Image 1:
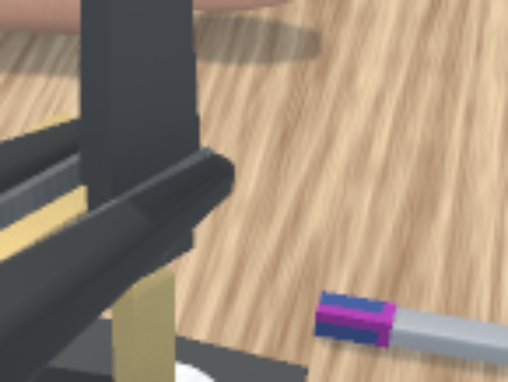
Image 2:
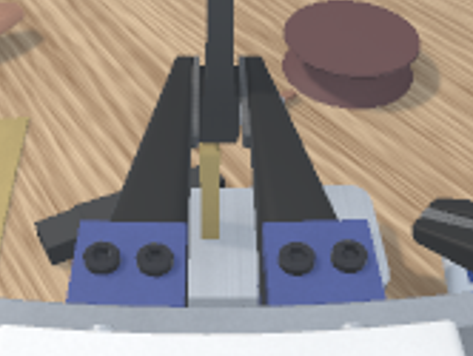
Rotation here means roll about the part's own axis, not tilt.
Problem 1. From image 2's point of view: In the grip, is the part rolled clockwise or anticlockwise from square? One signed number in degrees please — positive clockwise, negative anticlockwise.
0
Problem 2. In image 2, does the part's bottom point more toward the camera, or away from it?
away
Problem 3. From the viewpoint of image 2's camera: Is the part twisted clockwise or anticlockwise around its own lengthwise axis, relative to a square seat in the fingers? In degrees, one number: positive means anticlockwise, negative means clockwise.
0
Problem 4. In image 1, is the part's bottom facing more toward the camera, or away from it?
away
